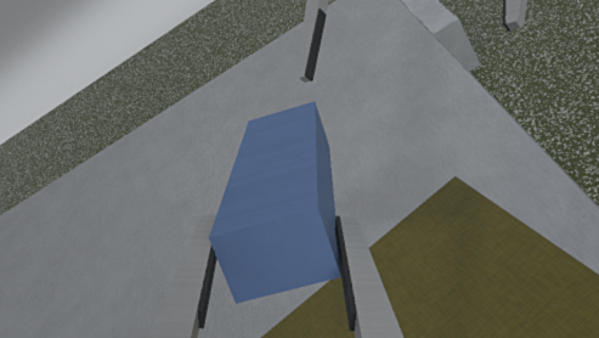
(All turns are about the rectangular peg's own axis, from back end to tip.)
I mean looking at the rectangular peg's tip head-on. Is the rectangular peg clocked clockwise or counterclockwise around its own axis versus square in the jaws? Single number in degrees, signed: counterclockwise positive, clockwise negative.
-19
